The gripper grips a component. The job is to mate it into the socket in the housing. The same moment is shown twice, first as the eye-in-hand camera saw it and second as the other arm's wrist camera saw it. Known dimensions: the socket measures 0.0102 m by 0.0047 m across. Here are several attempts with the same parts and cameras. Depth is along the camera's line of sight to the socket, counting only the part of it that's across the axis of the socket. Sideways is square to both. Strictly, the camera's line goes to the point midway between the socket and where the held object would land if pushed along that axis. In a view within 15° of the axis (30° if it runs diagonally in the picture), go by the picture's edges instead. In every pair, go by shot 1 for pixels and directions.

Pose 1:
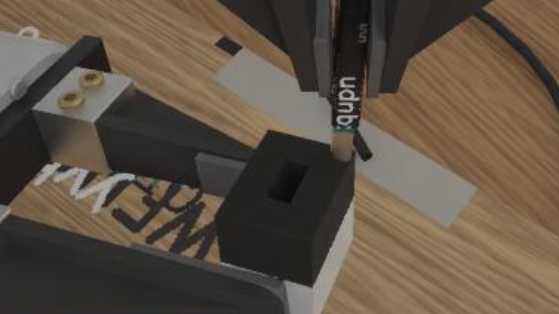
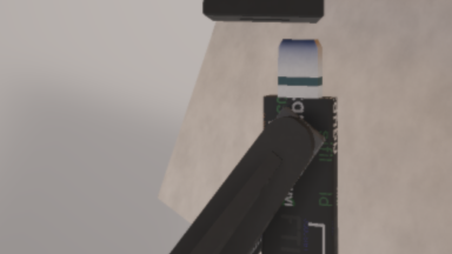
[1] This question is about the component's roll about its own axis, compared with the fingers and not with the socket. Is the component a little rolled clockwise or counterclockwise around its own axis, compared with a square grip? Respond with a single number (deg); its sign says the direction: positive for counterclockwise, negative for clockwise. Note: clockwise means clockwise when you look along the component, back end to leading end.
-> 2
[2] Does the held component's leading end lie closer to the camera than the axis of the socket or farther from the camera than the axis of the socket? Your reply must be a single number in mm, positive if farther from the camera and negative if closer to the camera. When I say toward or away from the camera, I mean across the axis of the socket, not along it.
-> 4.8
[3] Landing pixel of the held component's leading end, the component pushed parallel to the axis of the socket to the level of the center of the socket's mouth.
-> (340, 160)

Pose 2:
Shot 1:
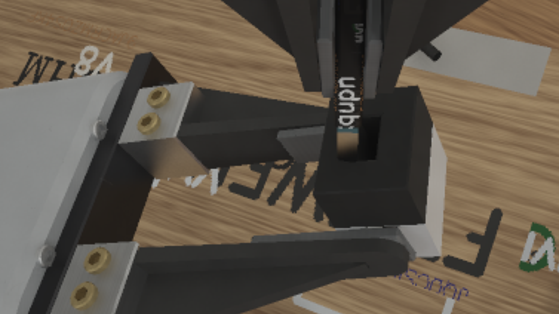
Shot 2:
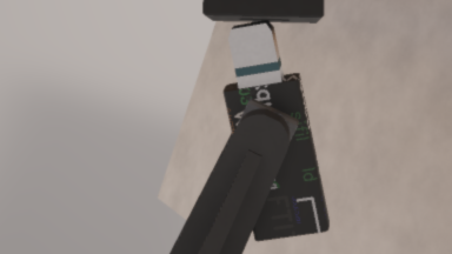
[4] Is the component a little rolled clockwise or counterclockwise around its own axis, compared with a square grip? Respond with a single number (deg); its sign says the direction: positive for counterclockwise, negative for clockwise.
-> 0
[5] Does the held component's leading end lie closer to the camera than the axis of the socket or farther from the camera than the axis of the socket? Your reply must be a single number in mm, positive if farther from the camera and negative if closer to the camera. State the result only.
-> -1.0
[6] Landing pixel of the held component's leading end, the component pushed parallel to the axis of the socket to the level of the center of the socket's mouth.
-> (349, 151)
